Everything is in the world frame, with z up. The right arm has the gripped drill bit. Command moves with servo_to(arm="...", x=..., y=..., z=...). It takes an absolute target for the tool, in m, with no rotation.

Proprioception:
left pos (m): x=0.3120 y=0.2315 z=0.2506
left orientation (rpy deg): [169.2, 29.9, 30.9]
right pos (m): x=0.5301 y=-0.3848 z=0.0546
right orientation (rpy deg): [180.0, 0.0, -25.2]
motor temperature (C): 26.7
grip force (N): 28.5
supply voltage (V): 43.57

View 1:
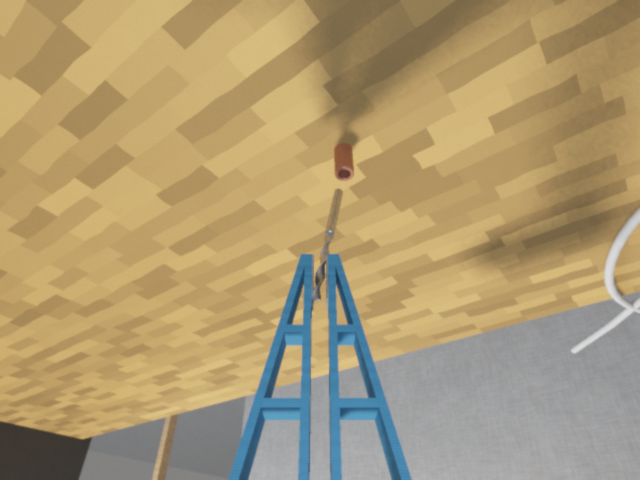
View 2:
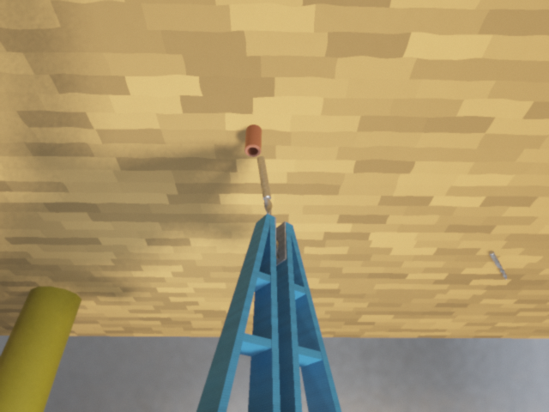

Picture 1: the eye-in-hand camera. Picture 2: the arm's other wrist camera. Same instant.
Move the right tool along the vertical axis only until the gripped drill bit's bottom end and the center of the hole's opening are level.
servo_to(arm="right", x=0.5301, y=-0.3848, z=0.0487)

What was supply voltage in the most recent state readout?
43.57 V

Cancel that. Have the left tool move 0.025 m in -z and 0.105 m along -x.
servo_to(arm="left", x=0.2070, y=0.2315, z=0.2256)
